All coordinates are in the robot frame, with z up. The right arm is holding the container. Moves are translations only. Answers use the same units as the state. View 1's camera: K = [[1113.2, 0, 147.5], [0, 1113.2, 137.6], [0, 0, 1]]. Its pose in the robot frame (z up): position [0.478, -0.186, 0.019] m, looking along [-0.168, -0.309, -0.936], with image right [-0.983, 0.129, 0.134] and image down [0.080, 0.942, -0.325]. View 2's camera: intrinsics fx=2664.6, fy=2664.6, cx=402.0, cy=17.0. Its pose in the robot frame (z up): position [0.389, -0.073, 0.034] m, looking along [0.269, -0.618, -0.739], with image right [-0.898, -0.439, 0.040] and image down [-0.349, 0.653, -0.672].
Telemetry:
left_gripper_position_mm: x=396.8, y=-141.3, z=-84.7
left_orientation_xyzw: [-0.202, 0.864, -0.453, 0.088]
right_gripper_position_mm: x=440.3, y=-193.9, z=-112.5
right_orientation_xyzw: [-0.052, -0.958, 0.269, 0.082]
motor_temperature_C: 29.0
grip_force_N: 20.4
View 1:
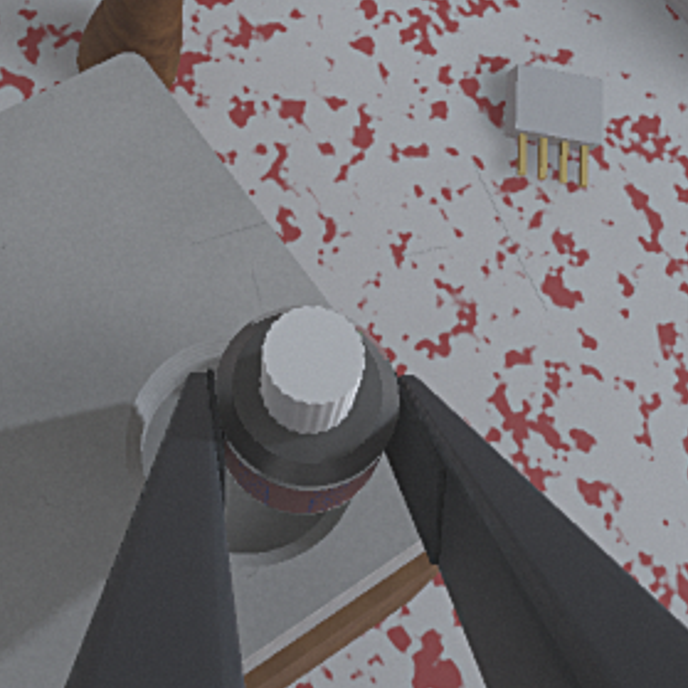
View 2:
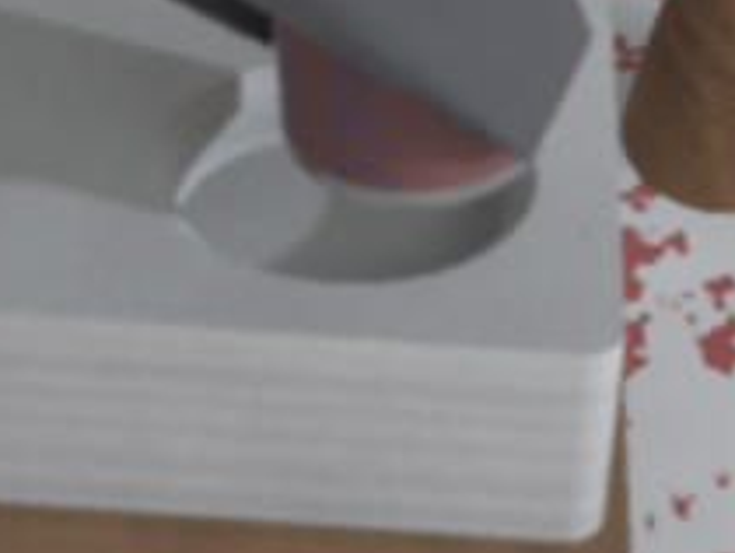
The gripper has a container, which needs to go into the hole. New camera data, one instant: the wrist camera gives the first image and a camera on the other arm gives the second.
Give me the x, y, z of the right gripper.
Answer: x=440.3, y=-193.9, z=-112.5
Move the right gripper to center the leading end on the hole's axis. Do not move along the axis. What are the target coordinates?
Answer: x=446.8, y=-194.9, z=-113.5
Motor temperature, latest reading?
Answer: 29.0 C
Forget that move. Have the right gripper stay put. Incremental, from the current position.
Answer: x=0.0, y=0.0, z=0.0
